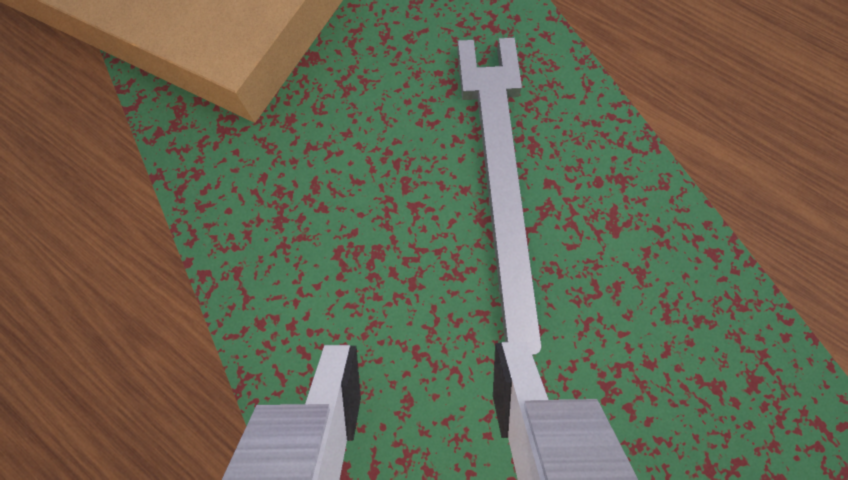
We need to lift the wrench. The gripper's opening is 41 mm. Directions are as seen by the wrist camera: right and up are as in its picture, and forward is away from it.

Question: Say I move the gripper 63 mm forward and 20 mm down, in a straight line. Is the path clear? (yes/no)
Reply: yes

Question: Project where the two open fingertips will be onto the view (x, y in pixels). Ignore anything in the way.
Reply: (379, 377) and (472, 375)
